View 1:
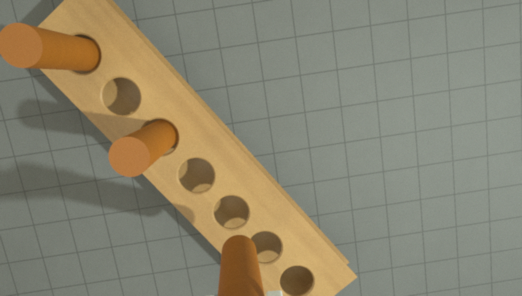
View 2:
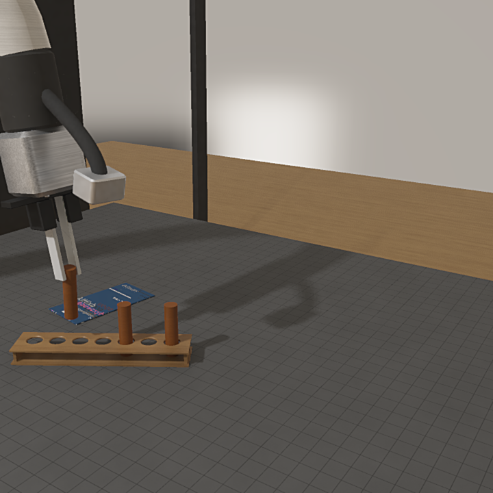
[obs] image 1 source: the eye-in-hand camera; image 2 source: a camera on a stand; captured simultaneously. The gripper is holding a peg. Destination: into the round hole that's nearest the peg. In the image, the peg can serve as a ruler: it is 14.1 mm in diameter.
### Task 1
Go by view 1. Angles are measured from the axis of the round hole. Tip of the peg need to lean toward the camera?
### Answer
Yes
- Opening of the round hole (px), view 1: (231,212)
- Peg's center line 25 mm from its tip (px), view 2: (70,295)
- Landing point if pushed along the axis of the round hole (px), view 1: (240,225)

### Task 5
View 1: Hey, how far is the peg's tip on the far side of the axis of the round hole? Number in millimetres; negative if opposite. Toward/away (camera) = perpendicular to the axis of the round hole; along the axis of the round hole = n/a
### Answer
+5.8

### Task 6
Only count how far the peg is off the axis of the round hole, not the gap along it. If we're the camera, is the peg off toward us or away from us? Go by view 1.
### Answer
away from us
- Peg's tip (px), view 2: (71,316)
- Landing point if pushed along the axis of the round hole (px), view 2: (73,340)
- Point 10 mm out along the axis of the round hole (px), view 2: (79,332)
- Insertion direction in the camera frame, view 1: [-0.03, -0.19, 0.98]
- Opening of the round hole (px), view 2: (80,340)
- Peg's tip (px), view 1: (238,251)

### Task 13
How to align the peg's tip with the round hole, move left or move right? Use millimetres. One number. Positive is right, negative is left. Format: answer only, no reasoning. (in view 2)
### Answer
+7.0

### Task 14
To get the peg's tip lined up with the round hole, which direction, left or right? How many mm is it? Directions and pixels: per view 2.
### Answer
7.0 mm right

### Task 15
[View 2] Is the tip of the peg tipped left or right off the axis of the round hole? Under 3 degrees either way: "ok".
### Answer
ok

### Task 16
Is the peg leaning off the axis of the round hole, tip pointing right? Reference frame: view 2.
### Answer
No
